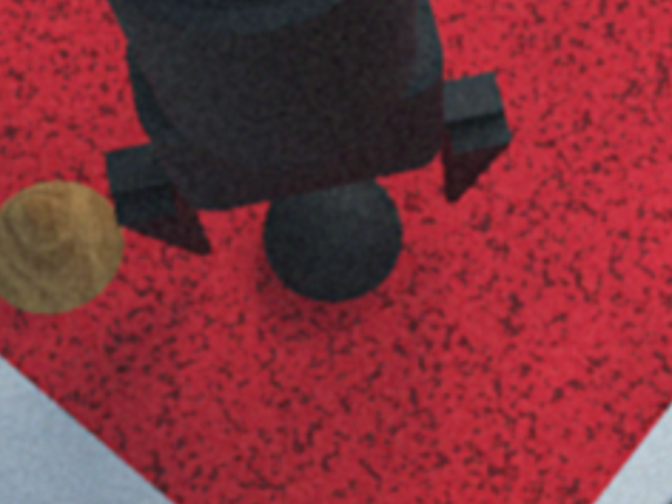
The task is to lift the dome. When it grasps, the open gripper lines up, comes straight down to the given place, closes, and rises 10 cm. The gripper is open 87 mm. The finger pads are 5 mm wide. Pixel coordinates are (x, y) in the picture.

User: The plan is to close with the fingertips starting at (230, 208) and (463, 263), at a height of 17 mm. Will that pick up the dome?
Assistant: No.
